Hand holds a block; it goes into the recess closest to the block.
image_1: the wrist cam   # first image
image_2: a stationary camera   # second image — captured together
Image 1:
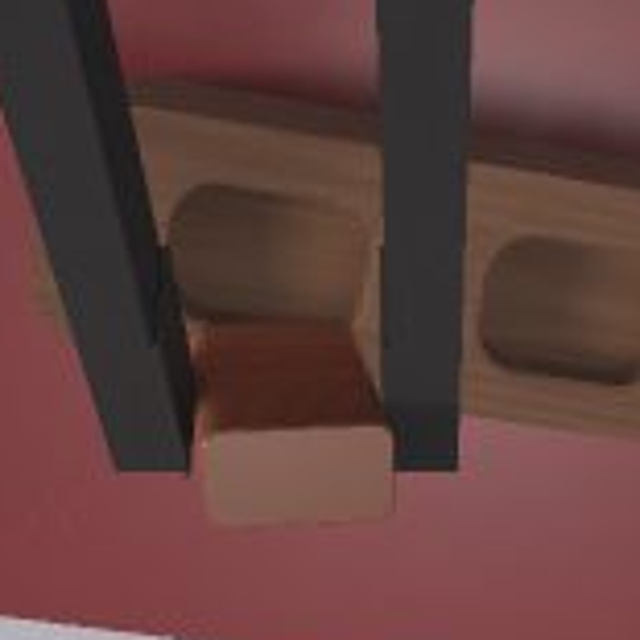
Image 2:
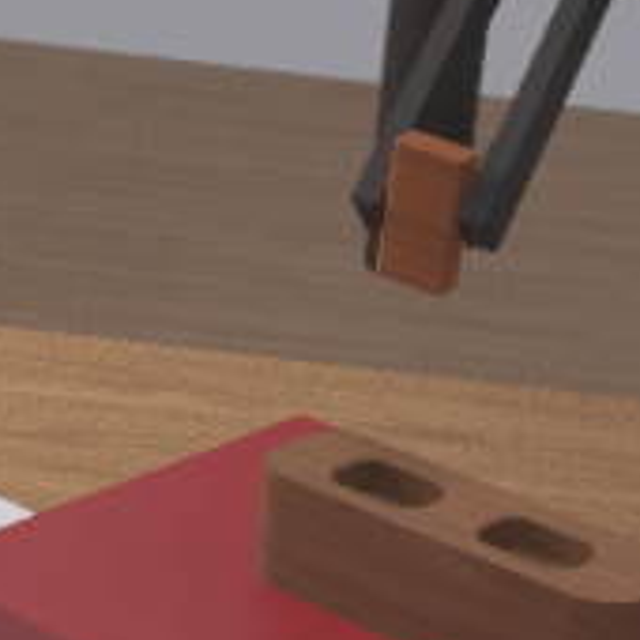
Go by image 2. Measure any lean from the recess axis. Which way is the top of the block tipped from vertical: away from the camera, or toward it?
toward
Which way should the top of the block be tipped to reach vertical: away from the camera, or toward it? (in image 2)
away
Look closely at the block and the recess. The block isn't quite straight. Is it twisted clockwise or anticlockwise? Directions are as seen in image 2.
anticlockwise
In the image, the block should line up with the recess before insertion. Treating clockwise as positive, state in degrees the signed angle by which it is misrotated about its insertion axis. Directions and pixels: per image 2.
-10.1°
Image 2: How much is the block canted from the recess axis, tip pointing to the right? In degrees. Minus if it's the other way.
-3.5
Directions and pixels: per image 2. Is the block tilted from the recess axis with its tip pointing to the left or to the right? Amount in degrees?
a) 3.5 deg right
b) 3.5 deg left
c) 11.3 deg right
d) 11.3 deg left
b
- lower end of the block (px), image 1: (273, 364)
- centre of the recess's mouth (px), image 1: (270, 265)
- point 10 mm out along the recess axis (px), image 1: (269, 286)
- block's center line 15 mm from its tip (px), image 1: (287, 421)
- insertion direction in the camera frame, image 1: [-0.07, -0.39, 0.92]
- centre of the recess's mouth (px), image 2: (390, 482)
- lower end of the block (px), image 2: (415, 280)
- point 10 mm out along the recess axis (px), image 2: (394, 436)
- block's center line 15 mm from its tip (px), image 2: (427, 206)
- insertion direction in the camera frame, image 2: [-0.11, 0.89, 0.44]
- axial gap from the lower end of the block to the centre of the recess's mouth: 42.3 mm
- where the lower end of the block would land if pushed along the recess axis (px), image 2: (396, 482)
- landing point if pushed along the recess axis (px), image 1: (278, 257)
